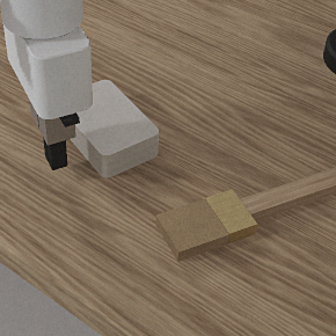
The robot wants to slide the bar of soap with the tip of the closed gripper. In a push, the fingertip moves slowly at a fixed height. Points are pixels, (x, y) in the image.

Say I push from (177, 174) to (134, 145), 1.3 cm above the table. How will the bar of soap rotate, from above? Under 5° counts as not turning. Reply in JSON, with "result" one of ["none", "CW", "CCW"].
{"result": "none"}
